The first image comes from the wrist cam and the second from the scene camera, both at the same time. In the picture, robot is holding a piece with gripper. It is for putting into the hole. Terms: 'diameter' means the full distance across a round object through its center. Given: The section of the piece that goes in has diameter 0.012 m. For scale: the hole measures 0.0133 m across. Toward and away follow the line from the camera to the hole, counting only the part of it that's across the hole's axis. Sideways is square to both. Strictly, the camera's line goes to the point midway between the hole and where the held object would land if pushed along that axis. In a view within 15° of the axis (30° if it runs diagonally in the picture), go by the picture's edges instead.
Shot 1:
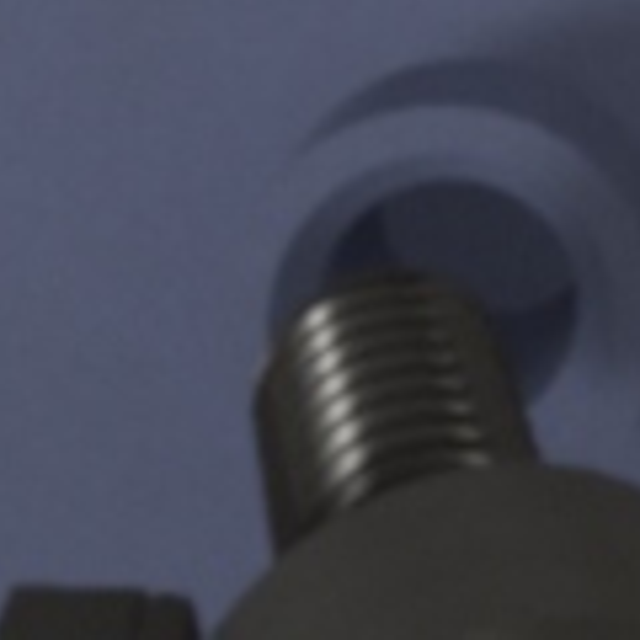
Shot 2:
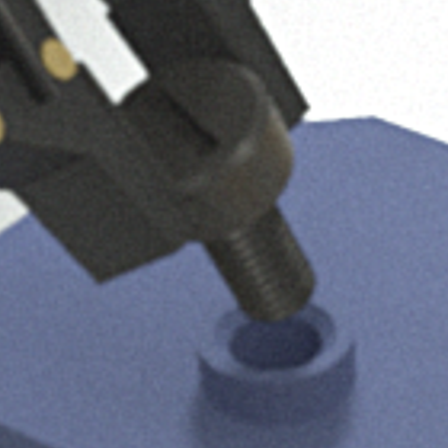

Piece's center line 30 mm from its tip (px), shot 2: (196, 149)
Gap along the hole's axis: 6.1 mm
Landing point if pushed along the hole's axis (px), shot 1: (403, 323)
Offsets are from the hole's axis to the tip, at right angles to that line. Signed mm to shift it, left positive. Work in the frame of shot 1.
-1.7 mm
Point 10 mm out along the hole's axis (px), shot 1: (401, 412)
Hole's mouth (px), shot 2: (274, 332)
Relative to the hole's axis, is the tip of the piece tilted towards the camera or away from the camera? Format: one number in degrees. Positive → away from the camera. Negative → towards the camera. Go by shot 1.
0
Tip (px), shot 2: (277, 290)
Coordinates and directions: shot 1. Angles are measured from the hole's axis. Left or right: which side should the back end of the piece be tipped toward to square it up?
Left
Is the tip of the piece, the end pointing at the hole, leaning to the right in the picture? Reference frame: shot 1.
No
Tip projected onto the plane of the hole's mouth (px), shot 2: (280, 325)
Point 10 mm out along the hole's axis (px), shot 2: (269, 275)
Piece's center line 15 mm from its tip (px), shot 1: (425, 571)
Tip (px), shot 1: (378, 375)
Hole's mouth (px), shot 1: (441, 323)
